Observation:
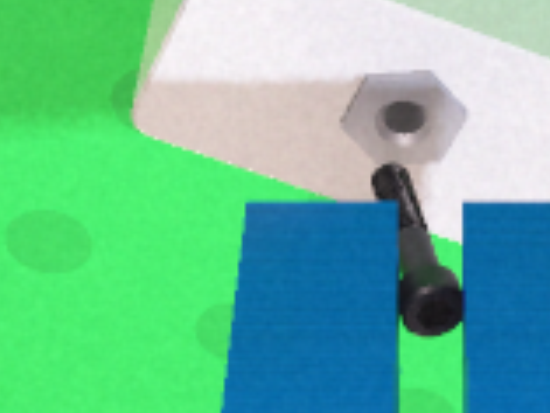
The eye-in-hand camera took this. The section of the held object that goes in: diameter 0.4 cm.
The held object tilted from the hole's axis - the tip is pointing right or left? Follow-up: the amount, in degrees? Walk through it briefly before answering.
Tip at (389,178)
20 mm back along its center line: (431,303)
If it were straight, that would be at (383,321)
The difference has a component of 46.9 px right
At about 10.84 px/mm, that's 46.9 / 10.84 = 4.3 mm
Its rear end leans asin(4.3 / 20) = 12° that way, so its tip points left
=> Left, 12°
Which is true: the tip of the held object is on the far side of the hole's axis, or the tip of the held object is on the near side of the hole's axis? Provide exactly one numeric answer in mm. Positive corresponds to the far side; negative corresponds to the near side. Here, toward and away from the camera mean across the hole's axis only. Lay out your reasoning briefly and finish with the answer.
Tip at (389,178), hole at (404,122)
Gap along the axis ≈ 2.9 mm
Pushed straight in, it lands at (390,158)
Its miss has a component of 36.6 px to the far side
Scale that way ≈ 7.58 px/mm
Offset = 36.6 / 7.58 = 4.8 mm
=> 4.8
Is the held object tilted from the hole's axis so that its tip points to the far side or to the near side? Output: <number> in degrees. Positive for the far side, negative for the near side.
6
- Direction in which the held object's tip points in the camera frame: [-0.19, -0.52, 0.83]
